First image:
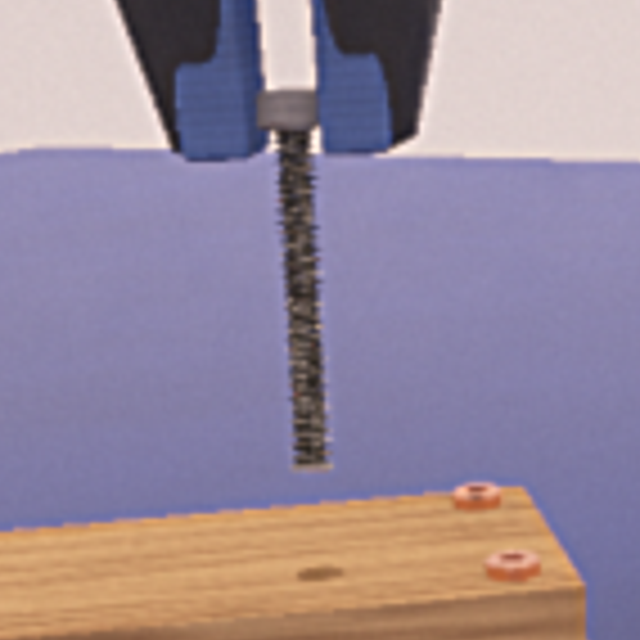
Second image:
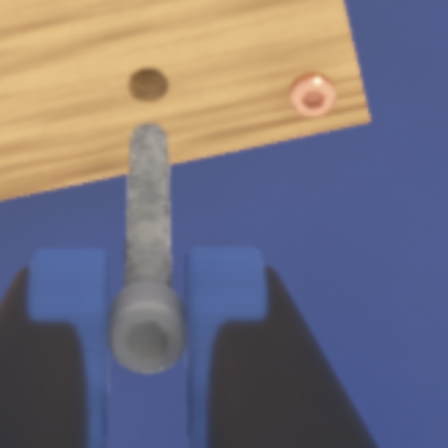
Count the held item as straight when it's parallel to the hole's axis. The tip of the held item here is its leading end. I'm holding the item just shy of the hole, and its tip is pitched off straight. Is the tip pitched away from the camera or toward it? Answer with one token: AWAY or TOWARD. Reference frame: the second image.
AWAY
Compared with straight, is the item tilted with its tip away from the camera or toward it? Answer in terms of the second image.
It's tilted with its tip away from the camera.
